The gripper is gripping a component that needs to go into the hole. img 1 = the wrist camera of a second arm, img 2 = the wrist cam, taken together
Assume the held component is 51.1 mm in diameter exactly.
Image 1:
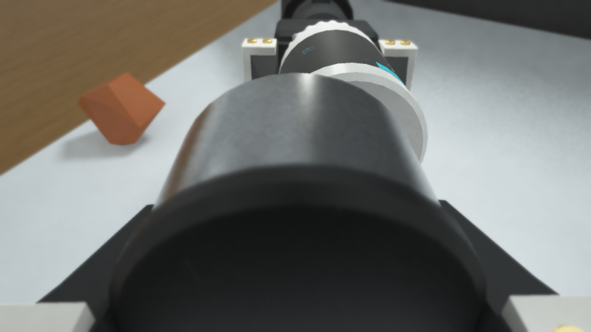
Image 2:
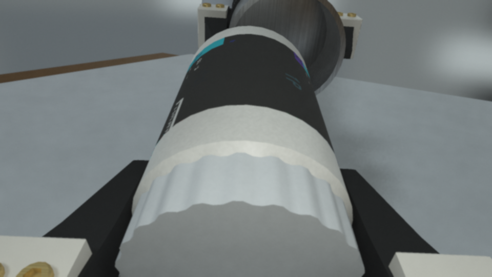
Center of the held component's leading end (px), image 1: (349, 151)
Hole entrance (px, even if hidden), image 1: (295, 182)
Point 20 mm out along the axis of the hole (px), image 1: (295, 141)
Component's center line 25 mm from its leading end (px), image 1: (341, 119)
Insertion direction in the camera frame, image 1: [0.01, 0.58, -0.82]
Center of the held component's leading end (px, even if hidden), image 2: (247, 85)
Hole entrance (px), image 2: (284, 51)
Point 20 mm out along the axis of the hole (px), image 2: (289, 65)
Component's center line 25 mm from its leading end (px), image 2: (246, 115)
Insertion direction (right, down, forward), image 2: [0.01, -0.53, 0.85]
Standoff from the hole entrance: 26.2 mm
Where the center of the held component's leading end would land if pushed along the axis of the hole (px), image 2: (248, 65)
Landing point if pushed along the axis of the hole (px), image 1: (361, 204)
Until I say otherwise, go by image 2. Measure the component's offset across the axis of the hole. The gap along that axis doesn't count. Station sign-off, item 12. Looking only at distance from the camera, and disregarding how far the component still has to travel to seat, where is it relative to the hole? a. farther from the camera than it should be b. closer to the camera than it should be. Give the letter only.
a
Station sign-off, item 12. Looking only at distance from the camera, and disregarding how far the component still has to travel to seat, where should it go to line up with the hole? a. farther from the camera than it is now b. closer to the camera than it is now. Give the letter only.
b
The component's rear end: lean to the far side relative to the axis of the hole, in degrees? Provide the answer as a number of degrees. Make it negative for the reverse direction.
3.7
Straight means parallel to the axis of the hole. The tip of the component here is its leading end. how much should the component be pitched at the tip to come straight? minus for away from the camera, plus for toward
-3.7°
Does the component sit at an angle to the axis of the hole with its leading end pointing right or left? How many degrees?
Right, 1.3°
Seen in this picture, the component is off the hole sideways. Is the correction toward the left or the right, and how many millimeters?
Toward the right, 18.8 mm
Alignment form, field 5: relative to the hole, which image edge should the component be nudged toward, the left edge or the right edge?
Right edge
